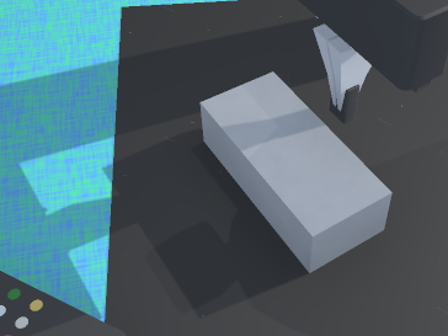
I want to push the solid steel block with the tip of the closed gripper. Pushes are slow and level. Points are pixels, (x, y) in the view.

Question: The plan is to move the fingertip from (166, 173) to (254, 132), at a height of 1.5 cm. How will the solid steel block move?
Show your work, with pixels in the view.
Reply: In the view, it goes mostly right.
The center of mass is at (290, 164). Projected to the push's height, it's at (289, 169).
The push's line passes above the center of mass.
Pushing right, above the center of mass, turns it clockwise.
Answer: It slides, and turns clockwise by about 25° (seen from above).
